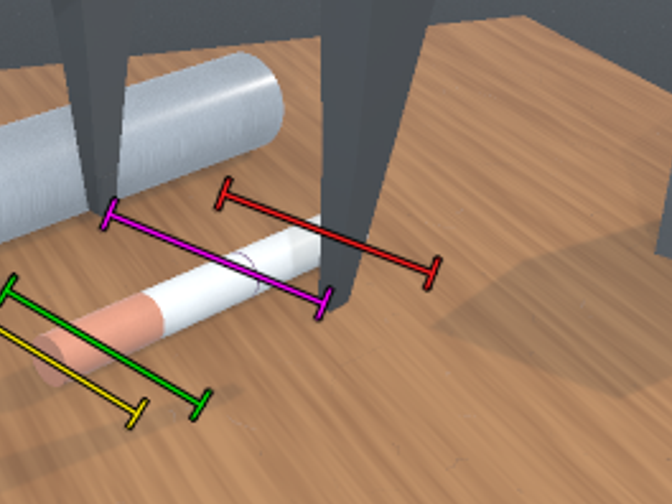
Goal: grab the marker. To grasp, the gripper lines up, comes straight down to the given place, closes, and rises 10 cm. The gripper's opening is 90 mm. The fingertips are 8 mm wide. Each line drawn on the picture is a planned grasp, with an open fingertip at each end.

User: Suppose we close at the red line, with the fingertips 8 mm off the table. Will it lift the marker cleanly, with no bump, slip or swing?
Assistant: Yes.
